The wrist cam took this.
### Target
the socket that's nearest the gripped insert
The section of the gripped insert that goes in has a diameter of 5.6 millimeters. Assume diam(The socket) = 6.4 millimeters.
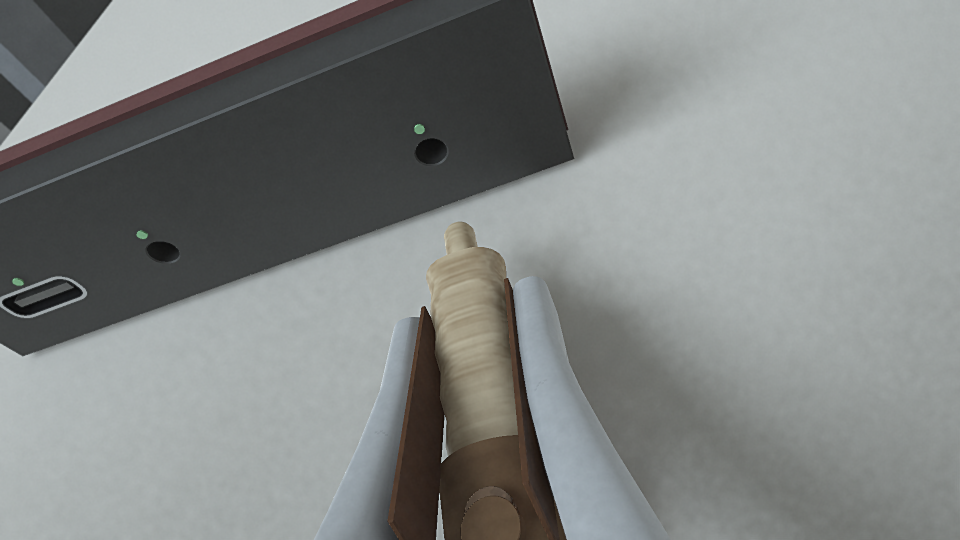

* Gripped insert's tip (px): (458, 230)
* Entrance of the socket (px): (431, 152)
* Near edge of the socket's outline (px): (429, 139)
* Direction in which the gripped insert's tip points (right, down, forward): [-0.14, -0.73, 0.67]
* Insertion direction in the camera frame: [-0.14, -0.73, 0.67]
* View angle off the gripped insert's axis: 44°
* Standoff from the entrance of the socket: 22.0 mm
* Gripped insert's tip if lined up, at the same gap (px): (442, 227)
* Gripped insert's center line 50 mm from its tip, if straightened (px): (507, 505)
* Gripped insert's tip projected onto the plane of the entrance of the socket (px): (445, 156)

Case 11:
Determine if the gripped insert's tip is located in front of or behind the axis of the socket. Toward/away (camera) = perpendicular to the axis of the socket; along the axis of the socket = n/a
Behind

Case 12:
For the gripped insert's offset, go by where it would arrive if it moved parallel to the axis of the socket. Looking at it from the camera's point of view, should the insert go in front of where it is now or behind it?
front

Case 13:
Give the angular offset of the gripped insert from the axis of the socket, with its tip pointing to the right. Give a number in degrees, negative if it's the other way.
0

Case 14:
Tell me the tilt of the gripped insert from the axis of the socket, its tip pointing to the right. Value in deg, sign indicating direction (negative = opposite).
0
